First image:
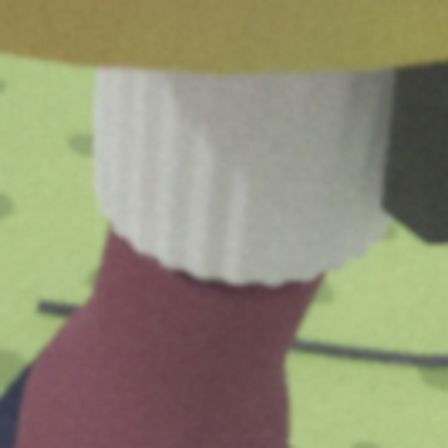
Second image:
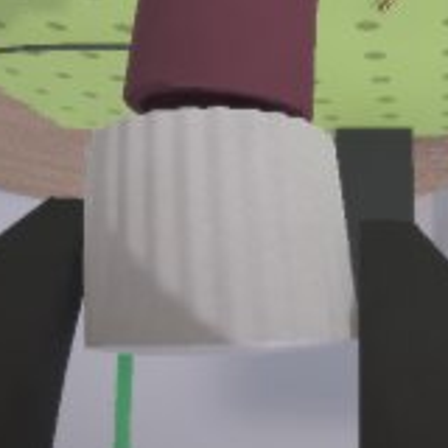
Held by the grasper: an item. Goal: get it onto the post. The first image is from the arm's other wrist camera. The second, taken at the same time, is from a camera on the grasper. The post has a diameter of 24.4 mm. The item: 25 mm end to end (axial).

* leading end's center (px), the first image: [245, 182]
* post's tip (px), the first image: [228, 216]
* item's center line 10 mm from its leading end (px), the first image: [256, 103]
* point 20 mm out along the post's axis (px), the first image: [285, 65]
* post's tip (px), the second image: [217, 115]
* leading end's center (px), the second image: [210, 154]
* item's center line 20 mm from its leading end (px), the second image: [220, 311]
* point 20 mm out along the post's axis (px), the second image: [206, 270]
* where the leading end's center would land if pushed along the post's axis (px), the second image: [213, 115]
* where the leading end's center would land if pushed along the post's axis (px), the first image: [232, 218]
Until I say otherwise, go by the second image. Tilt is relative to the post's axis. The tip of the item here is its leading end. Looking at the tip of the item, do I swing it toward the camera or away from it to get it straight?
Toward
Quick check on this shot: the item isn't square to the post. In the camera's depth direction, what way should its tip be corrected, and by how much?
Toward the camera, 8°
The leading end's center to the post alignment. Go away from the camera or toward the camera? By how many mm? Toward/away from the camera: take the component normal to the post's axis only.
0 mm
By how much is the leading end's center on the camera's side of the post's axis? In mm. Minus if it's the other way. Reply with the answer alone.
0
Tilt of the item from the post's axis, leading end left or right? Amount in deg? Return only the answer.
left, 7 deg
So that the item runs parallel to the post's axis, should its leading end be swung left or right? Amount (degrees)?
right, 7 deg
